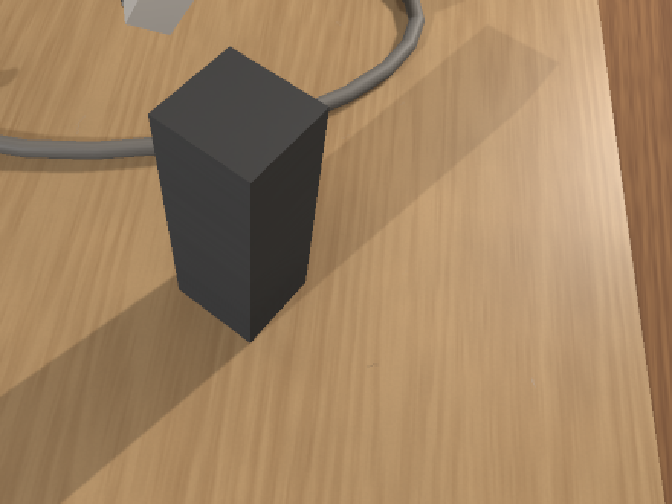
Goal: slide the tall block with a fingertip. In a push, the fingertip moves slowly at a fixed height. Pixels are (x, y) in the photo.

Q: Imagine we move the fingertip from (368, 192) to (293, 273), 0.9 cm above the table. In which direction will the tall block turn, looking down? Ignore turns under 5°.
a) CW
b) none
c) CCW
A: a
